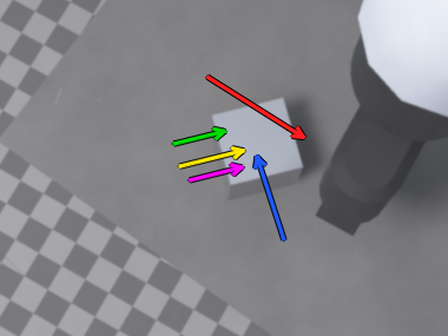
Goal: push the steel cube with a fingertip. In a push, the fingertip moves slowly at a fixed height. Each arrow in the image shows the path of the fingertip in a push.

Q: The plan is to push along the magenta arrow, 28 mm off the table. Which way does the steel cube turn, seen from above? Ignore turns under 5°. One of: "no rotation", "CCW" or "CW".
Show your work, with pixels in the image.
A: The push goes from (190, 180) to (241, 167).
In the image, it goes mostly right.
The center of mass is at (254, 150). Projected to the push's height, it's at (256, 144).
The push's line passes below the center of mass.
Pushing right, below the center of mass, turns it counterclockwise.
Answer: CCW
